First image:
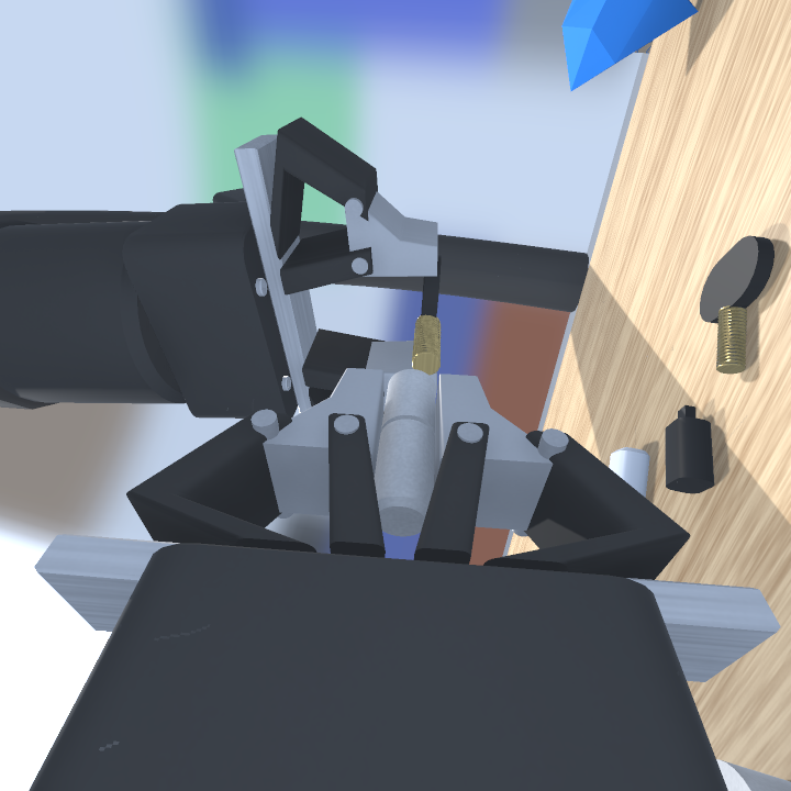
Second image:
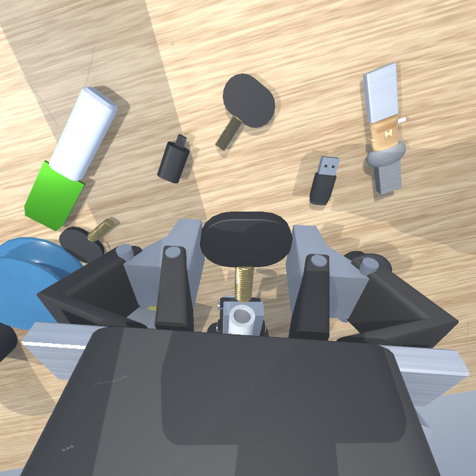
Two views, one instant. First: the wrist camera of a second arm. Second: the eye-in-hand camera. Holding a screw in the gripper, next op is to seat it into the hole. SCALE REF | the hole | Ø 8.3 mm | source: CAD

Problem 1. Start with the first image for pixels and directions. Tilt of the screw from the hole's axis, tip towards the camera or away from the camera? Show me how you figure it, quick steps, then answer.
Tip at (426, 364)
30 mm back along its center line: (428, 312)
If it were straight, that would be at (428, 309)
The difference has a component of 2.6 px away from the camera
At about 2.74 px/mm, that's 2.6 / 2.74 = 0.9 mm
Its rear end leans asin(0.9 / 30) = 2° that way, so its tip points towards the camera
=> Towards

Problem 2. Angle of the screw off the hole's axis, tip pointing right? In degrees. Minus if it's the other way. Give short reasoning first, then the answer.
Tip at (426, 364)
30 mm back along its center line: (428, 312)
If it were straight, that would be at (428, 309)
The difference has a component of 0.0 px left
At about 3.09 px/mm, that's 0.0 / 3.09 = 0.0 mm
Its rear end leans asin(0.0 / 30) = 0° that way
=> 0

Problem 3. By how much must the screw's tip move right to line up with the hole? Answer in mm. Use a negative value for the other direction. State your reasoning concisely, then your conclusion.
Tip at (426, 364), hole at (411, 388)
Gap along the axis ≈ 10.8 mm
Pushed straight in, it lands at (424, 389)
Its miss has a component of 12.9 px right
Scale that way ≈ 3.95 px/mm
Offset = 12.9 / 3.95 = 3.3 mm
=> -3.3

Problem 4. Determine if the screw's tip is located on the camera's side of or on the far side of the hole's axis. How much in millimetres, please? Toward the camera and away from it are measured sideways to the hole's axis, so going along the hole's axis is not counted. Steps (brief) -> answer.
The first image: tip at (426, 364), hole at (411, 388)
The second image: tip at (243, 296), hole at (242, 315)
Let g be the gap along the axis, d the offset away from the first image's camera, and s the offset to the right in the first image
s ≈ 3.3 mm
In the first image it looks 6.8 mm out along the axis: 0.64 g - 0.77 d + 0.02 s = 6.8
In the second image it looks -0.6 mm across the axis (right is positive): -0.99 d - 0.13 s = -0.6
Solving: g = 10.7 mm, d = 0.2 mm
=> 0.2 mm to the far side
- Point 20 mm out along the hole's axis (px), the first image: (415, 344)
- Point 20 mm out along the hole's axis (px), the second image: (245, 289)
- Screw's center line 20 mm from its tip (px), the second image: (244, 265)
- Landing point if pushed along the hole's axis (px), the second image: (241, 309)

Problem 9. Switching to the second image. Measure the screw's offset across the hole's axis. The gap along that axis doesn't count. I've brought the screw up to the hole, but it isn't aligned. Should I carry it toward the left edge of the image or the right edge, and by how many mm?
The right edge, 0.6 mm
